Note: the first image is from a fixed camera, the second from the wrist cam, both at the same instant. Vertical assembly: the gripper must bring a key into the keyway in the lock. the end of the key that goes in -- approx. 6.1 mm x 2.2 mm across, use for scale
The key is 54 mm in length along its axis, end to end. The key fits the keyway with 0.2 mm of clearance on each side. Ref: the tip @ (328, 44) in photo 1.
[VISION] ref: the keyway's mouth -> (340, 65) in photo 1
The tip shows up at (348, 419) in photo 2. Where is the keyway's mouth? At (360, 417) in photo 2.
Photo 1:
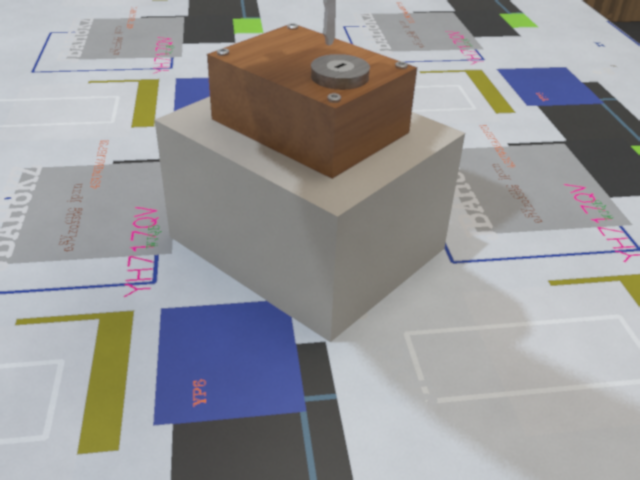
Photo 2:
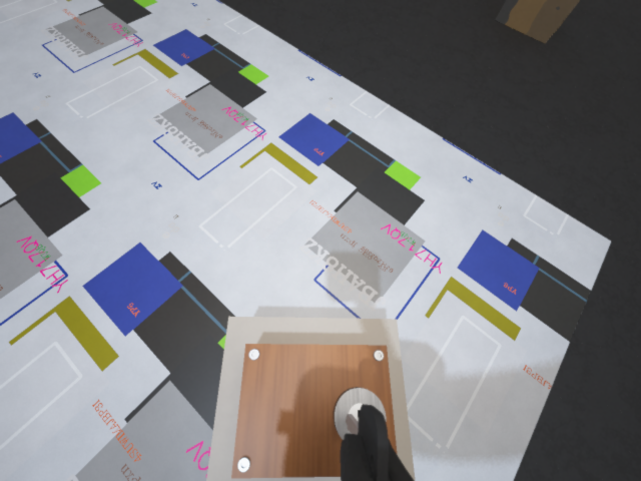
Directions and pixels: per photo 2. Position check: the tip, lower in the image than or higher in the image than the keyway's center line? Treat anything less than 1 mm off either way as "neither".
neither
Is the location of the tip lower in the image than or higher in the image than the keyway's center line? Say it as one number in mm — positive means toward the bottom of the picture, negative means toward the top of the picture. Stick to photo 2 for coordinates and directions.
-0.3
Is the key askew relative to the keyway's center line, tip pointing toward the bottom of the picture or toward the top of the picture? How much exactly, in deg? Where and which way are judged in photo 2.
3.9° up
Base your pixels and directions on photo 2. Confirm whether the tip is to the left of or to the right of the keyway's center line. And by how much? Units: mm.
7.5 mm left
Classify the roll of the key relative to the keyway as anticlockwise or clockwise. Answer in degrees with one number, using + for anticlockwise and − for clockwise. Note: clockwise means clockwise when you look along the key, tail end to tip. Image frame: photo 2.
-6.0
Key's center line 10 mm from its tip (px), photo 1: (328, 22)
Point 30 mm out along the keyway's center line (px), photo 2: (376, 431)
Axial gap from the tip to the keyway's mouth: 7.7 mm
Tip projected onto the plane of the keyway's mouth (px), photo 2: (345, 416)
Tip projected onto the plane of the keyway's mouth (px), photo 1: (328, 60)
